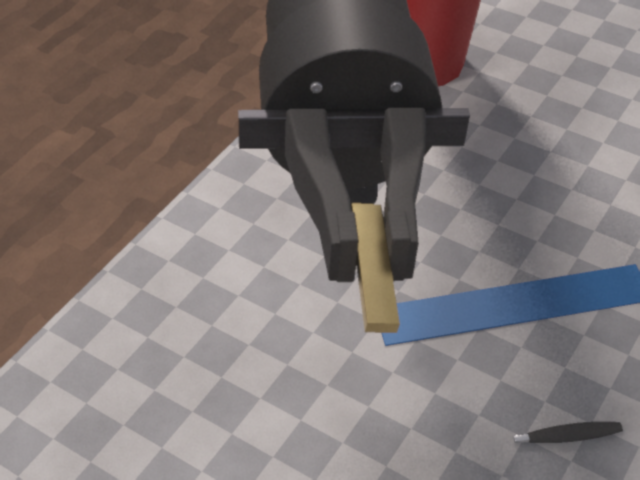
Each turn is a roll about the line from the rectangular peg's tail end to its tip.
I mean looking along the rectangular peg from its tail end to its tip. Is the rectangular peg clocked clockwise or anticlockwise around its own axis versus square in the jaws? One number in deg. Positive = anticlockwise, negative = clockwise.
5
